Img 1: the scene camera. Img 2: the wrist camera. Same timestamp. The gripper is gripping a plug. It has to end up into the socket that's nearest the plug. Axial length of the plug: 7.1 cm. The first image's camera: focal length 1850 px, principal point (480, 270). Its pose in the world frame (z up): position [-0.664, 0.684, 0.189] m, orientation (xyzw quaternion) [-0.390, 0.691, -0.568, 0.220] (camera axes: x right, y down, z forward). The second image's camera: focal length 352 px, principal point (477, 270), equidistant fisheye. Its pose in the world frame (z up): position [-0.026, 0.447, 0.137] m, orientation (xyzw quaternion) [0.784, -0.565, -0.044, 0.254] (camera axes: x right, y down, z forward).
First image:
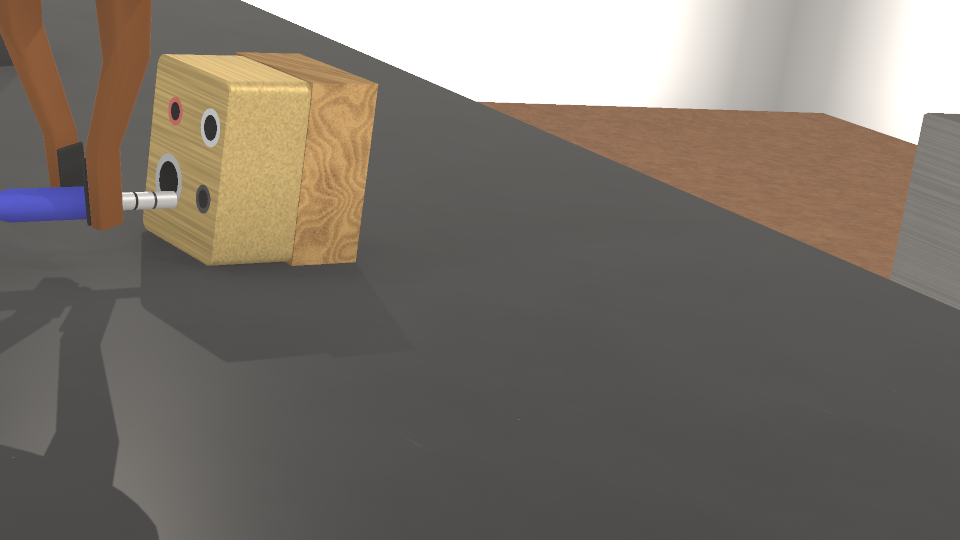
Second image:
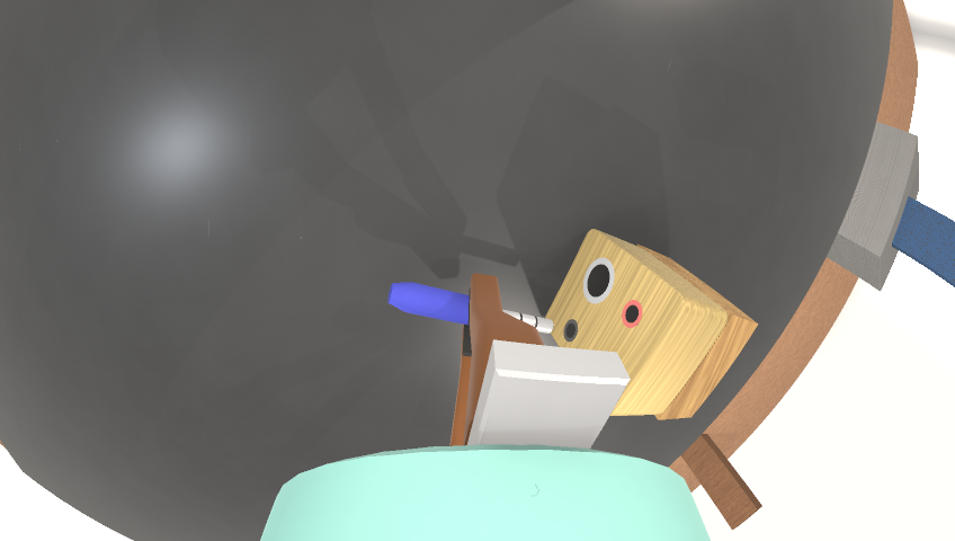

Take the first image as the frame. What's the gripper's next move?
It's lined up and straight, so slide it straight in.
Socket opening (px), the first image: (203, 199)
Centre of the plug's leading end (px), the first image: (175, 199)
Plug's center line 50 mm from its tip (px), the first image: (46, 204)
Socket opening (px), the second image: (570, 330)
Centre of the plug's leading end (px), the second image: (550, 326)
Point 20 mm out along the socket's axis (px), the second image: (534, 323)
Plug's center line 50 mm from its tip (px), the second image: (443, 304)
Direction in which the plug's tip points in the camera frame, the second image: [0.91, 0.23, 0.34]
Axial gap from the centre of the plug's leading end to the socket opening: 11 mm
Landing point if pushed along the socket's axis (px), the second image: (570, 330)
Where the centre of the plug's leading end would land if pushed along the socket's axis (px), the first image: (203, 198)

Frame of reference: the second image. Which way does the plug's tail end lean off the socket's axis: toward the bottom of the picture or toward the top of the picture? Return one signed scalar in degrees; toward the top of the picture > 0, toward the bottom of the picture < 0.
0
